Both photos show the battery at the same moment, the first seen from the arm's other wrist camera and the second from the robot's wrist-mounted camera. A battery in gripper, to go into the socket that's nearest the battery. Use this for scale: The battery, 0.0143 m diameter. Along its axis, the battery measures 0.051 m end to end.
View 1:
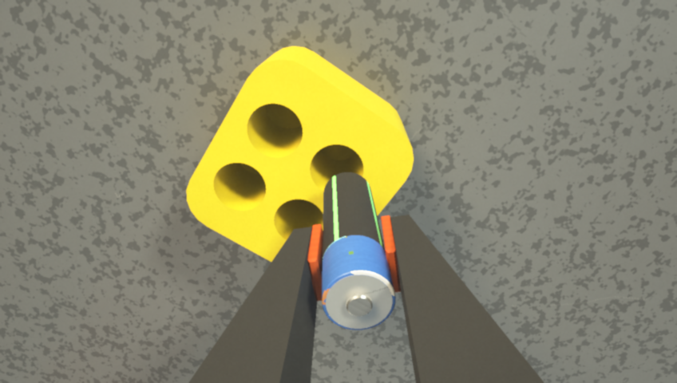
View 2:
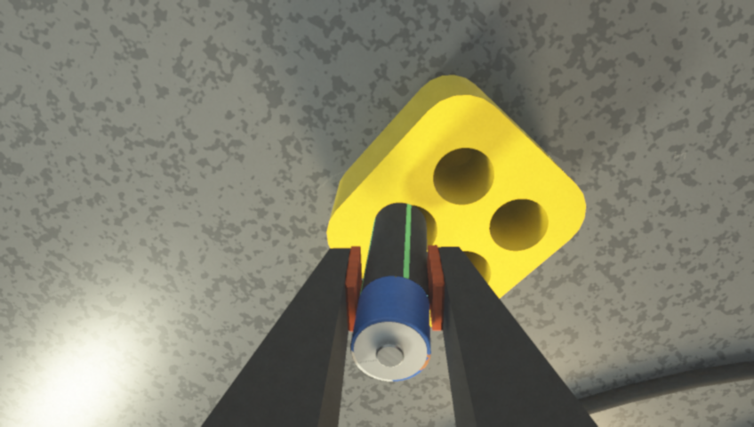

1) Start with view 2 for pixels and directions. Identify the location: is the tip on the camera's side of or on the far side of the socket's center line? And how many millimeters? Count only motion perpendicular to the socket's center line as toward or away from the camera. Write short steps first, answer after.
View 2: tip at (399, 226), socket at (408, 231)
View 1: tip at (347, 193), socket at (336, 170)
Let g be the gap along the axis, d the offset away from view 2's camera, and s the offset to the right in view 2
s ≈ -2.3 mm
In view 2 it looks -1.5 mm out along the axis: 0.45 g + 0.89 d + 0.02 s = -1.5
In view 1 it looks 6.8 mm out along the axis: 0.38 g - 0.89 d + 0.25 s = 6.8
Solving: g = 7.1 mm, d = -5.2 mm
=> 5.2 mm to the camera's side

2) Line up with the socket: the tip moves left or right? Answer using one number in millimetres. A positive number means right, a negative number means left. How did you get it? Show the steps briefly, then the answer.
Tip at (399, 226), socket at (408, 231)
Gap along the axis ≈ 7.1 mm
Pushed straight in, it lands at (399, 214)
Its miss has a component of 8.1 px left
Scale that way ≈ 3.51 px/mm
Offset = 8.1 / 3.51 = 2.3 mm
=> 2.3
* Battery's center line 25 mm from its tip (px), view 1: (351, 236)
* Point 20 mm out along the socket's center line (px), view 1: (334, 198)
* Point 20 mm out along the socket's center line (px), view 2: (411, 267)
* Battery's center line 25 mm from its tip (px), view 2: (396, 275)
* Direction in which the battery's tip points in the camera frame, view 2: [0.08, -0.42, 0.91]
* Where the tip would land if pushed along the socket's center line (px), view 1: (347, 184)
